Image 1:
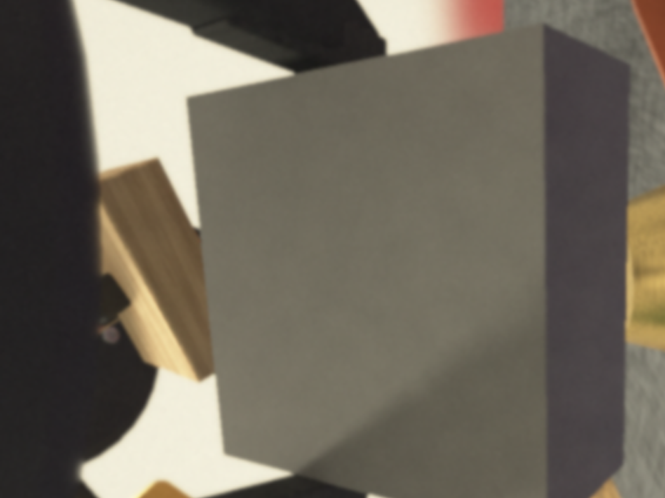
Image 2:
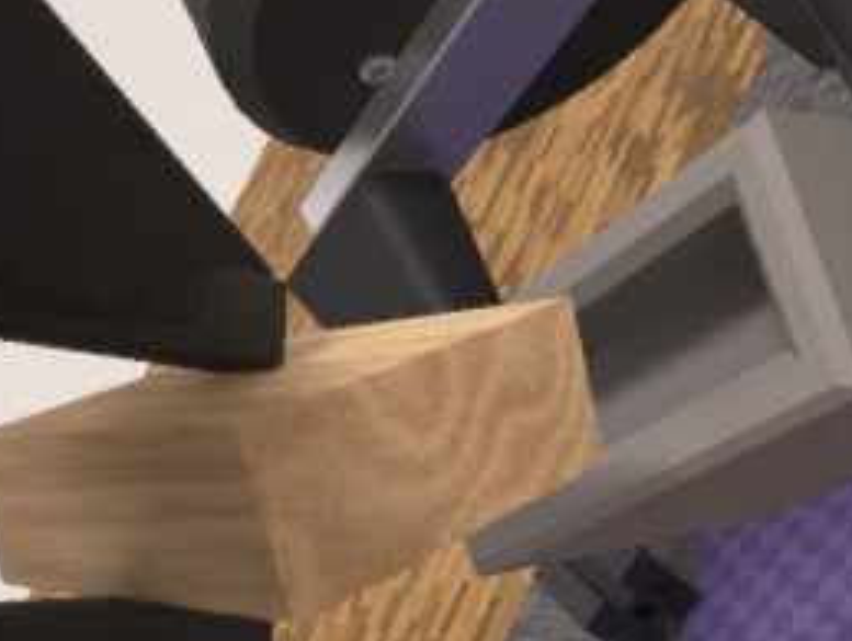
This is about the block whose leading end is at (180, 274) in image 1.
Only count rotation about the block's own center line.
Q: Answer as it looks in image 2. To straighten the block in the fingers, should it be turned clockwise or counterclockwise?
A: Clockwise

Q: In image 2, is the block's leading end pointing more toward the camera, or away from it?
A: Away

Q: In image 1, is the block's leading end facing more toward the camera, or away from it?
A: Toward
